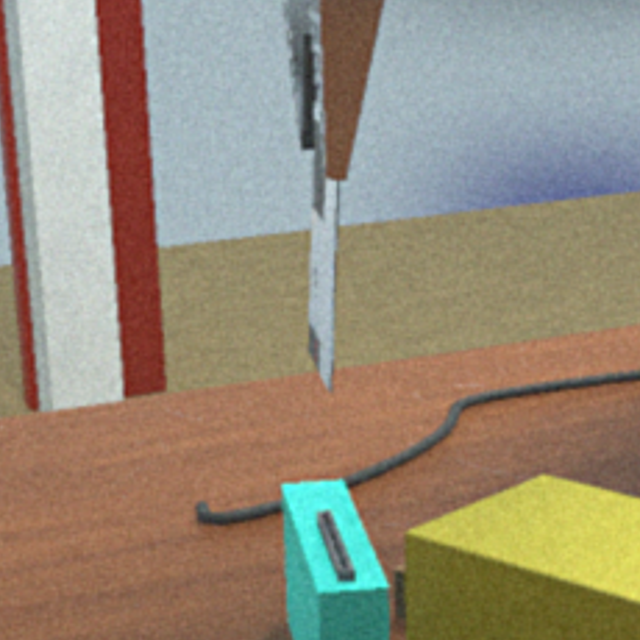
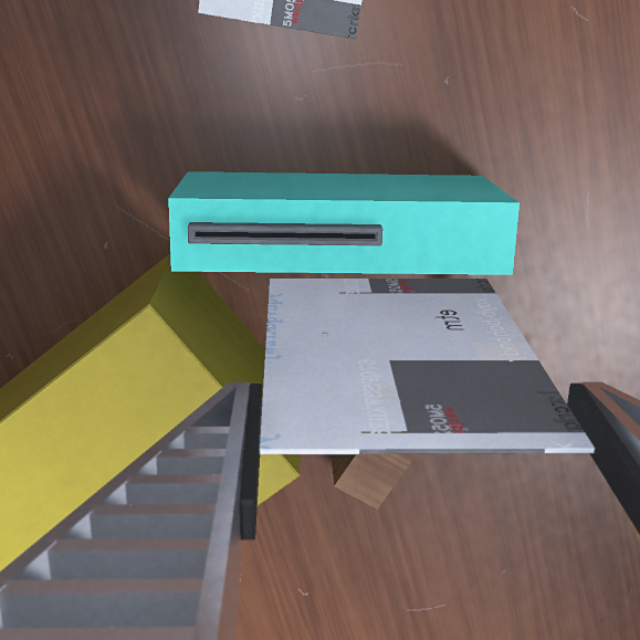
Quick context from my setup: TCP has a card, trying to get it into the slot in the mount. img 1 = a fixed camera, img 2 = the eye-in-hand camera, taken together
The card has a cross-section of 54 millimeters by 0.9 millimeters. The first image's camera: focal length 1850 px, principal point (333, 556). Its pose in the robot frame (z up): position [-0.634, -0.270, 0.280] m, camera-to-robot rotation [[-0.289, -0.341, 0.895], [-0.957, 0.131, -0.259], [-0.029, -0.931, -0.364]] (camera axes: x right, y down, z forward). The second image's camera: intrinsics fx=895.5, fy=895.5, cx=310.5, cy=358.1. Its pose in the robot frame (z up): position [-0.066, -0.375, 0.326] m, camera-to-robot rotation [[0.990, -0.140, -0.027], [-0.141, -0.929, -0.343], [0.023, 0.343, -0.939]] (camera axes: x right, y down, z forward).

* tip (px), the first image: (319, 371)
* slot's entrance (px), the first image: (334, 538)
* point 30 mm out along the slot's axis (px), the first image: (331, 453)
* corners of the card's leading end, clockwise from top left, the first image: (308, 352), (311, 352), (331, 392), (329, 392)
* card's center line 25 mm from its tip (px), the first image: (322, 298)
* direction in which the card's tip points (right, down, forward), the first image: [-0.03, 0.93, 0.35]
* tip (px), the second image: (378, 280)
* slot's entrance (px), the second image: (285, 235)
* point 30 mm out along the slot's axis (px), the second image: (285, 259)
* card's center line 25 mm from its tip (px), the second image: (388, 316)
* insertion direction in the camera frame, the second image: [-0.02, -0.34, 0.94]
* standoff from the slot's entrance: 51.8 mm
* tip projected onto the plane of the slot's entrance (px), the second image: (362, 235)
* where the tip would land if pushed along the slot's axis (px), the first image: (324, 515)
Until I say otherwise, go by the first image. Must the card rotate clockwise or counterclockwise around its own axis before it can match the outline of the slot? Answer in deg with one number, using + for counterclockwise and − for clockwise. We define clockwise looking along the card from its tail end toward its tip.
-1
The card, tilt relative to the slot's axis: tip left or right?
left
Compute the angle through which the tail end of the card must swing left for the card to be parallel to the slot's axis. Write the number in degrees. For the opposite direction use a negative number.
4
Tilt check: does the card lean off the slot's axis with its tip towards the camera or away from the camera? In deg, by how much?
1 degree towards
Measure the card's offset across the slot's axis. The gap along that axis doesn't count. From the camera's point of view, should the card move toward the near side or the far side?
Toward the near side.
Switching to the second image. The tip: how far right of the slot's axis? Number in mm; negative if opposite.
23.3
